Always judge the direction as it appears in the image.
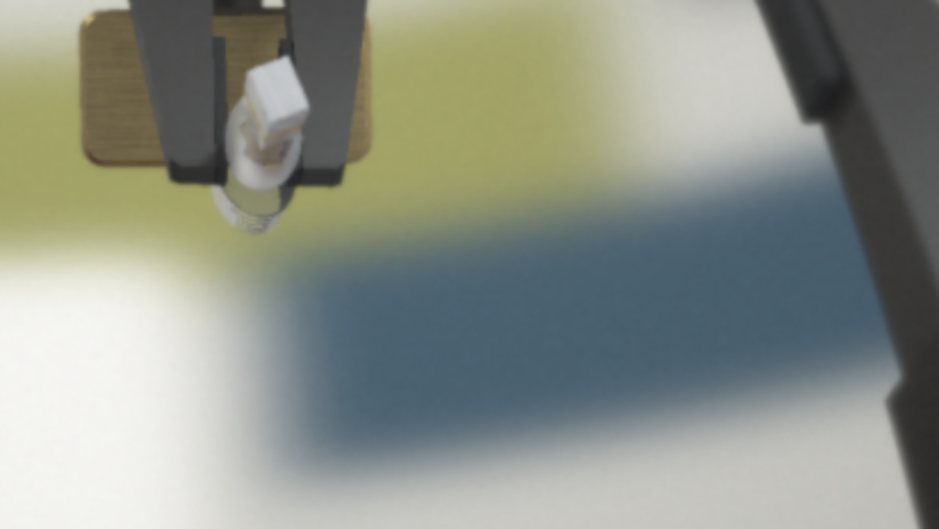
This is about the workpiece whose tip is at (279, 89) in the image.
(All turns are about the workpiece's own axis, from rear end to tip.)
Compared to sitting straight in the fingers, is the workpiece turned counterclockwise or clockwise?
counterclockwise
